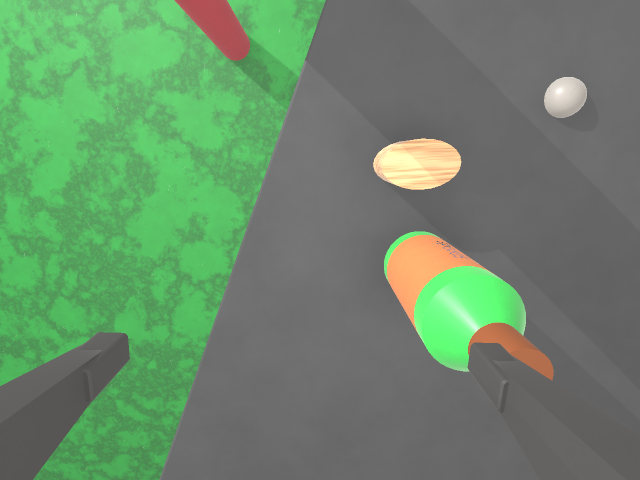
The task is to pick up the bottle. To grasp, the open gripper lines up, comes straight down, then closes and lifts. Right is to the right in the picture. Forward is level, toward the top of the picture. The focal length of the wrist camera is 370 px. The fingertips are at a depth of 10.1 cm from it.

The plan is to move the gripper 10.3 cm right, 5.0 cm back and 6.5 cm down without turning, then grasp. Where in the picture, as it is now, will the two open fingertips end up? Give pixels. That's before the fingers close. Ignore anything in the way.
(427, 371) and (617, 376)

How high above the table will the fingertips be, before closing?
16.3 cm

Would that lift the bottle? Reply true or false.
true
